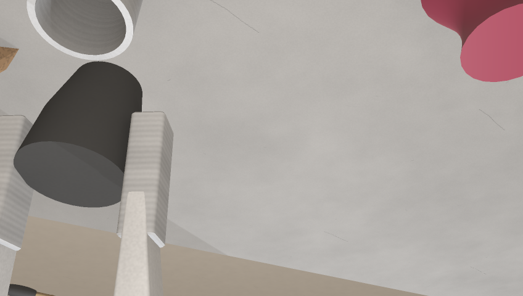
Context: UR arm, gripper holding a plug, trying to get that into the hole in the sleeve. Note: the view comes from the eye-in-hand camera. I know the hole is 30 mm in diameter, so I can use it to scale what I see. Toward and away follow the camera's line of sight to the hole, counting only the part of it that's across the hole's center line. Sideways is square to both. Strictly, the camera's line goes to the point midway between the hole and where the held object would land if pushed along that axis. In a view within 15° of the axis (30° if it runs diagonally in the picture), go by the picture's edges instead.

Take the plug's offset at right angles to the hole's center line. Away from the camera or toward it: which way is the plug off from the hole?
away
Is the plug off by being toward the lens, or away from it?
Away from the lens, 4 mm.
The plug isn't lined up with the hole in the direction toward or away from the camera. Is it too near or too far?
Too far
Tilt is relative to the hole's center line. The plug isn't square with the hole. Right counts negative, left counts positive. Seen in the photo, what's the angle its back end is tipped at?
4°
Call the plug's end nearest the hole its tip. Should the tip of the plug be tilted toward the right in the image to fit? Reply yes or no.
no
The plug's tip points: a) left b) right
b
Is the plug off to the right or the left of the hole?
It's off to the right.
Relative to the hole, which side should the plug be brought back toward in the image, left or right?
Left
